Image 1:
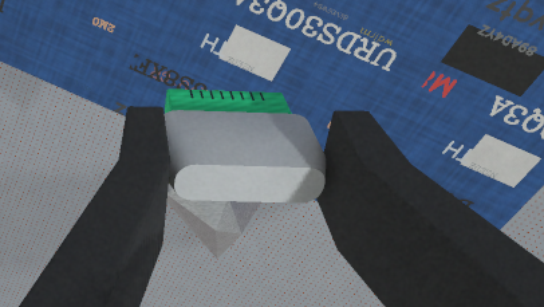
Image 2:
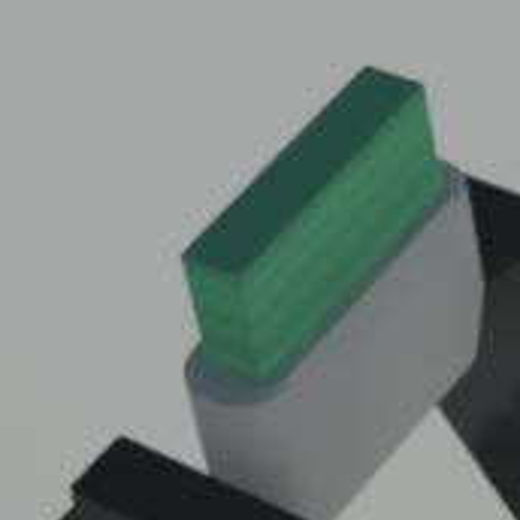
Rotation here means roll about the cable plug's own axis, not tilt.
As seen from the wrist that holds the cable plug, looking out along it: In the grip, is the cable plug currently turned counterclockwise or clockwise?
Clockwise
